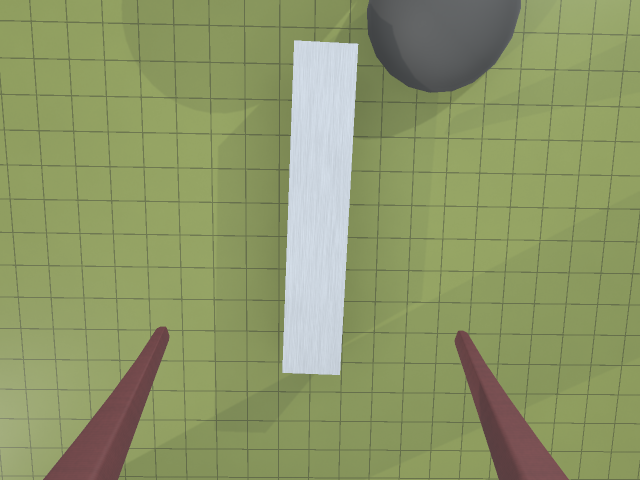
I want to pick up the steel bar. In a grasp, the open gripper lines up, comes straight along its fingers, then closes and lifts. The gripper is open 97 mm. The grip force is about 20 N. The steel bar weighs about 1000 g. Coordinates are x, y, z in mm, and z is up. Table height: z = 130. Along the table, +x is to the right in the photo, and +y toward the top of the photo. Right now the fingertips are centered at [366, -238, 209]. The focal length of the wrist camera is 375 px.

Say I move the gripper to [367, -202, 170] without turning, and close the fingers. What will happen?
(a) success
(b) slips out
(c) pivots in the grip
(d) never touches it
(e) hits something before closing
d

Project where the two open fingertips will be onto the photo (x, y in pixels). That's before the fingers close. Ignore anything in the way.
[203, 217] and [430, 221]

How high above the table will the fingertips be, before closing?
40 mm

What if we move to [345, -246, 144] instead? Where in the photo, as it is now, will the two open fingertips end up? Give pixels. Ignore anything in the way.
[178, 301] and [368, 304]

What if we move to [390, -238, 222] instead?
[233, 346] and [550, 350]

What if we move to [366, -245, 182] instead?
[194, 324] and [430, 327]

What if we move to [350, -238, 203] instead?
[132, 325] and [406, 329]

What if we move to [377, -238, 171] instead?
[229, 300] and [451, 303]

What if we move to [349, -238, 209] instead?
[117, 331] and [406, 335]

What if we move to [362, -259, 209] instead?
[161, 391] and [443, 394]

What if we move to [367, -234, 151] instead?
[218, 281] and [415, 284]
